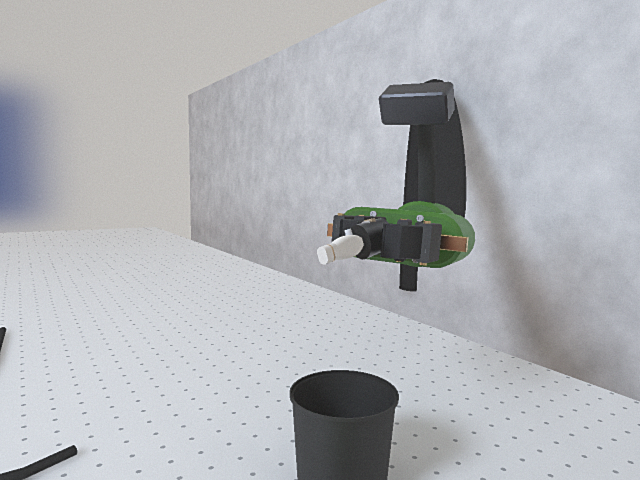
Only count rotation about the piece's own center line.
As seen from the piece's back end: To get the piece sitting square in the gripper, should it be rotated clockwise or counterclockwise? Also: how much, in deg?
19.1° counterclockwise
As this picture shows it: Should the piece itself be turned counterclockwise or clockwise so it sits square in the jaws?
Clockwise
